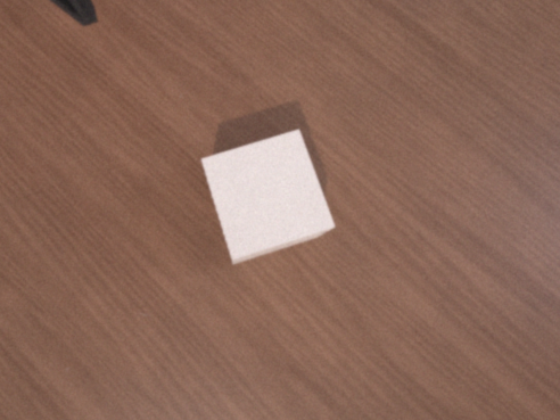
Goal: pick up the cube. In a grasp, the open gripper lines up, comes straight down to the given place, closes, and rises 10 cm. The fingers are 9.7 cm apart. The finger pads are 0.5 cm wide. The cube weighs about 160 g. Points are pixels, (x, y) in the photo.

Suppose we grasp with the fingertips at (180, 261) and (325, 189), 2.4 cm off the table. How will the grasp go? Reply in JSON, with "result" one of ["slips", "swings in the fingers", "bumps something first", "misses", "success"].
{"result": "success"}
